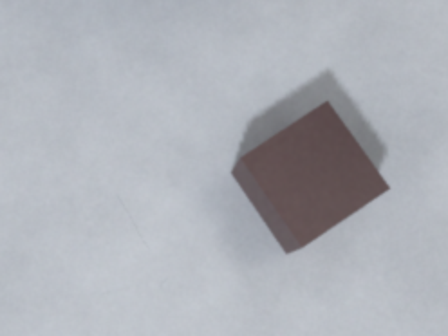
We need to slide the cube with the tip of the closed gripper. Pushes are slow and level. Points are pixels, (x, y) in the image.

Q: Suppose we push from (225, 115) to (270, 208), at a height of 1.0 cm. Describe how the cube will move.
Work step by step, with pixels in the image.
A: In the image, it goes mostly down.
The center of mass is at (306, 180). Projected to the push's height, it's at (302, 183).
The push's line passes left of the center of mass.
Pushing down, left of the center of mass, turns it counterclockwise.
Answer: It slides, and turns counterclockwise by about 35° (seen from above).
